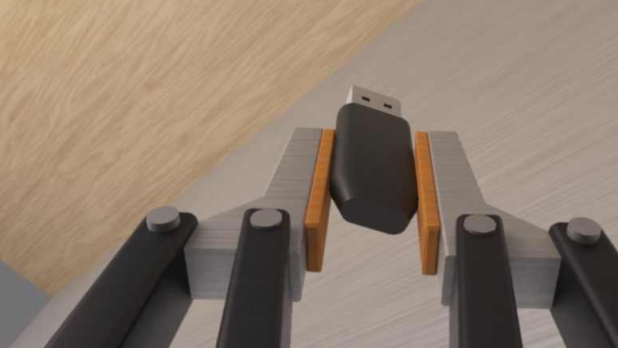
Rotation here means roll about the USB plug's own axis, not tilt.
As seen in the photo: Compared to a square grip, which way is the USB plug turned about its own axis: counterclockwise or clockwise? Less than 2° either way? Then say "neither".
clockwise
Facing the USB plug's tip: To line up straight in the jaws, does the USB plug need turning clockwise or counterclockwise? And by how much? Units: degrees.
clockwise, 18.9°
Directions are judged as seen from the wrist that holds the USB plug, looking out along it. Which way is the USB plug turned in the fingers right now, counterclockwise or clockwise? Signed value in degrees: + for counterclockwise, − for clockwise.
-18.9
